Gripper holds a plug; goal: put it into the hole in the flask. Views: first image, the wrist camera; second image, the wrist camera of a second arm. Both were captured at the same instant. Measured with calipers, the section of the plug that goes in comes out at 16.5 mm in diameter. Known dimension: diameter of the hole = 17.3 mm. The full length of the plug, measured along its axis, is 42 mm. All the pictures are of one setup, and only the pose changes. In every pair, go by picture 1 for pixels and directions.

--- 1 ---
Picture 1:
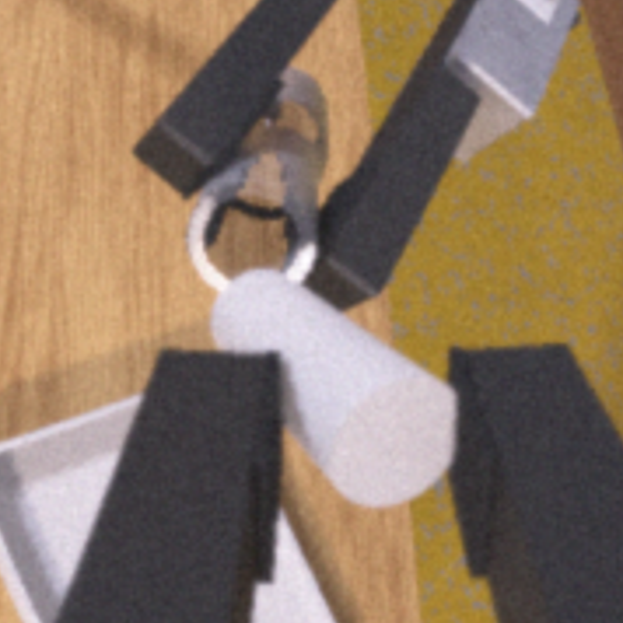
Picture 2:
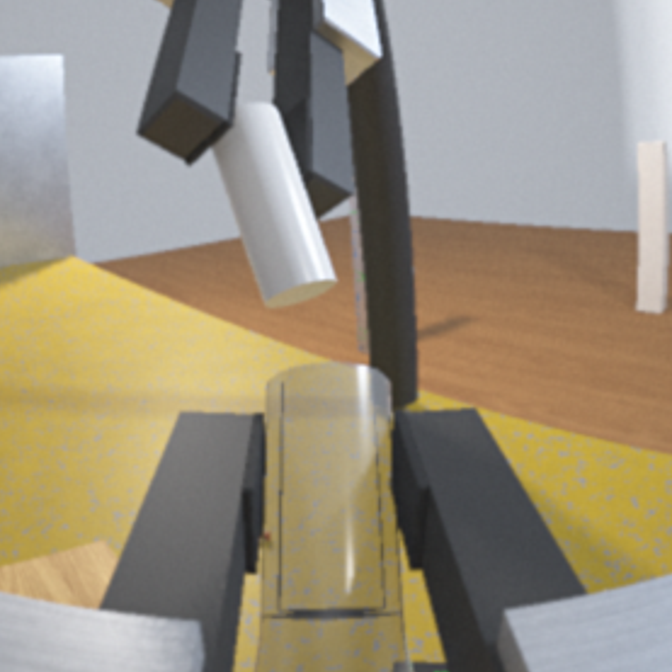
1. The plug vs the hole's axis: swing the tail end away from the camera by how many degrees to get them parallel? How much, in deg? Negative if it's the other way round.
6
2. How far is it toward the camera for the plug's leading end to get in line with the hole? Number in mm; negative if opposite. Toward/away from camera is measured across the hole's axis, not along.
3.9
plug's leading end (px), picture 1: (258, 316)
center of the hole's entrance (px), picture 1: (251, 241)
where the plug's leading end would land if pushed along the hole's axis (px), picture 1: (267, 265)

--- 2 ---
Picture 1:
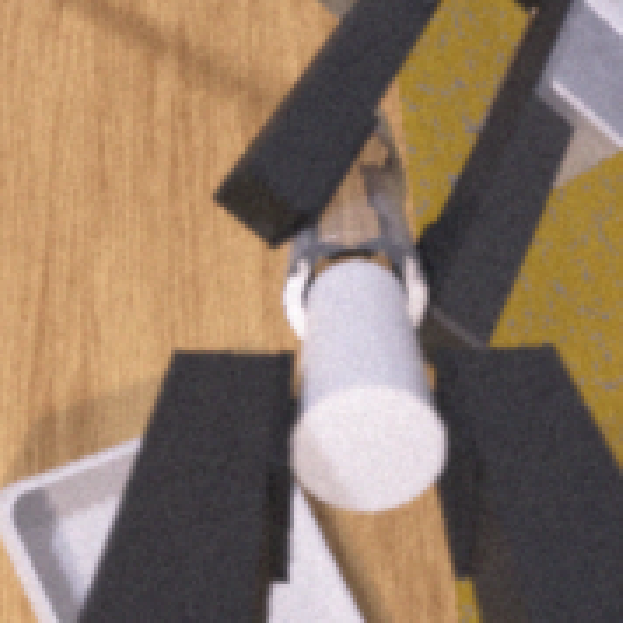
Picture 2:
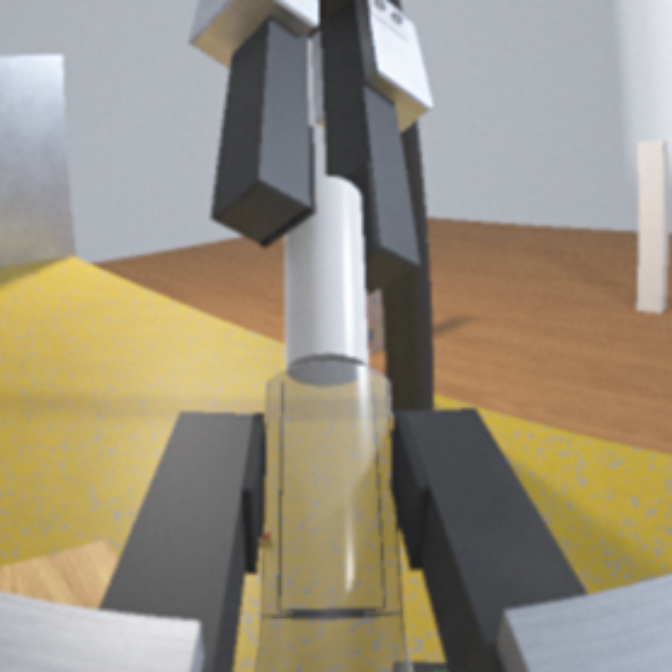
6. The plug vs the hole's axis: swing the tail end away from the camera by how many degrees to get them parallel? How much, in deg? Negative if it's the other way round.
0
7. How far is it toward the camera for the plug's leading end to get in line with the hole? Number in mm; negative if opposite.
0.1
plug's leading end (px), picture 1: (356, 306)
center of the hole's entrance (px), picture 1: (355, 298)
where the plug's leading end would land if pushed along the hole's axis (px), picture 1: (355, 298)

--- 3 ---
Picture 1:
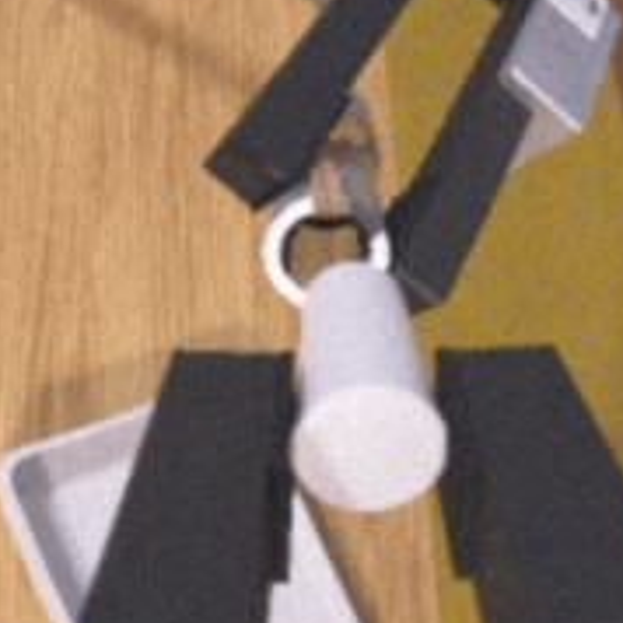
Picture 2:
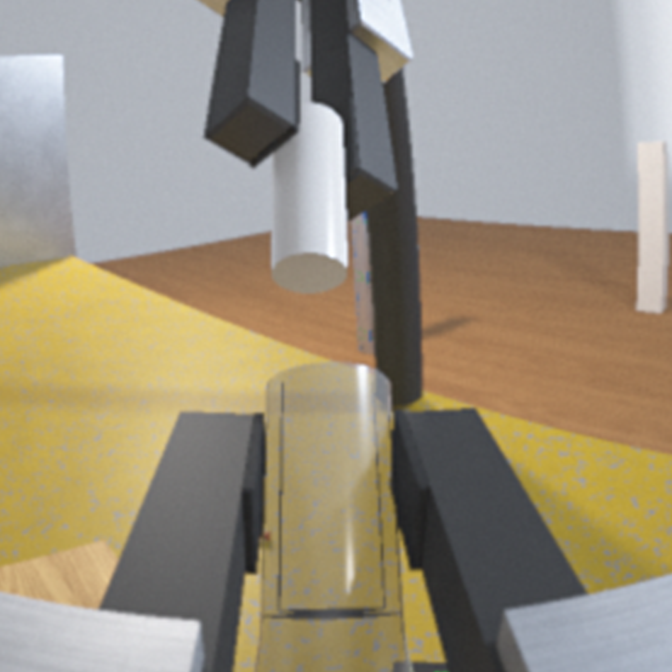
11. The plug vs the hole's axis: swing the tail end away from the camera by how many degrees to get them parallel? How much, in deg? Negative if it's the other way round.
0
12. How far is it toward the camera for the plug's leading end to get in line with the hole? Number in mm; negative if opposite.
0.3
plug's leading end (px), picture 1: (353, 307)
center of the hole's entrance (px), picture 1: (325, 254)
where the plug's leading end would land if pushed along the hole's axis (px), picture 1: (349, 254)
